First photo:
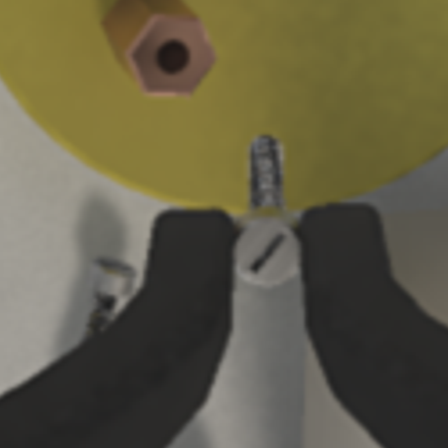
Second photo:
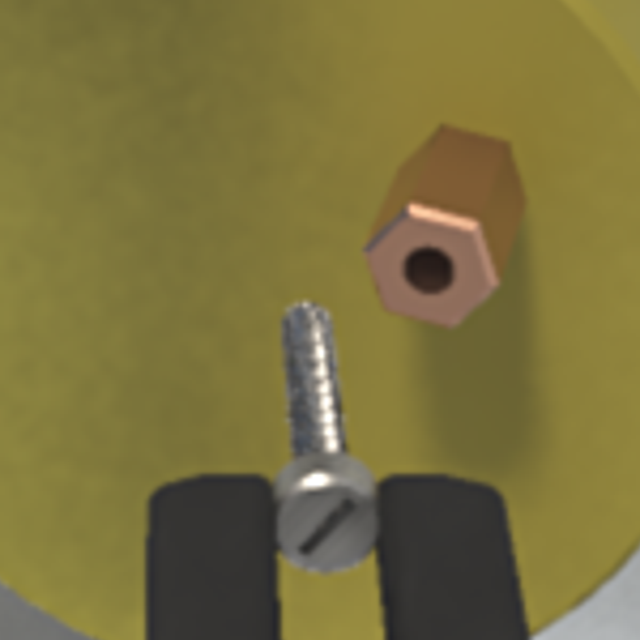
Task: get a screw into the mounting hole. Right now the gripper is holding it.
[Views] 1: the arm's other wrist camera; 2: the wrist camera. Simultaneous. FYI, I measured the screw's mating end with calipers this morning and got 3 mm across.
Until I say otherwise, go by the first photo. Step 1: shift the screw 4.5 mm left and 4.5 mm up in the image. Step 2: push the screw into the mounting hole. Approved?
No. Tilt the screw's tail end 14.8° right and 2.9° up in the image, pivoting on its tip. Then make that move, and push it straight in.
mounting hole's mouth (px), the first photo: (172, 56)
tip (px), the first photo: (265, 149)
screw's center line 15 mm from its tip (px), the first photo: (266, 212)
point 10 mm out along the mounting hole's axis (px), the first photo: (196, 83)
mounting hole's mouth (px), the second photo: (428, 270)
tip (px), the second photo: (306, 324)
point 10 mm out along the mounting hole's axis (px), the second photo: (400, 342)
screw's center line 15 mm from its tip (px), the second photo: (318, 448)
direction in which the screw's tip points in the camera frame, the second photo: [0.00, -0.53, 0.85]
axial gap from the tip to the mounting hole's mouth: 17.6 mm
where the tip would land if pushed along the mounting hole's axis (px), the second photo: (365, 197)
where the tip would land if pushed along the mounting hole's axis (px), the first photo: (218, 98)
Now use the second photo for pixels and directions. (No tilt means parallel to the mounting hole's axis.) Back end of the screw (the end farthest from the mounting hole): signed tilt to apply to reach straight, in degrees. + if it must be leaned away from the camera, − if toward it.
7.3°
